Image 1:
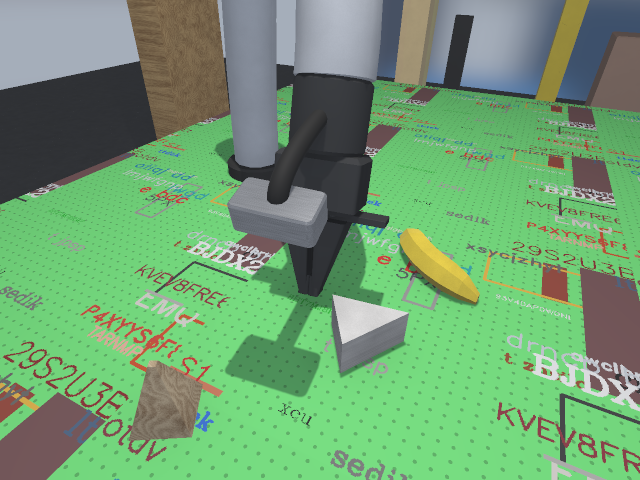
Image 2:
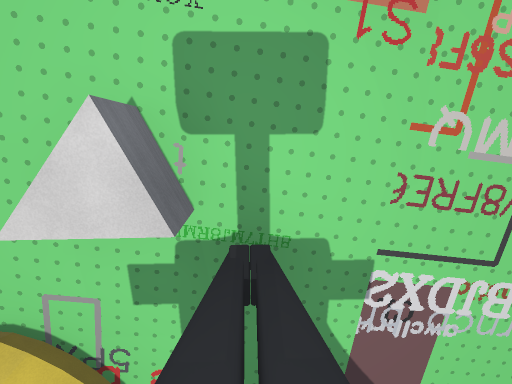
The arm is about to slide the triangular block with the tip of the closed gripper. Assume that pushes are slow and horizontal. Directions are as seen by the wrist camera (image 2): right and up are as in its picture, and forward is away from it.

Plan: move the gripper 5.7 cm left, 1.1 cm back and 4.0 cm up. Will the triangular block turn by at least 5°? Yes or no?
Yes
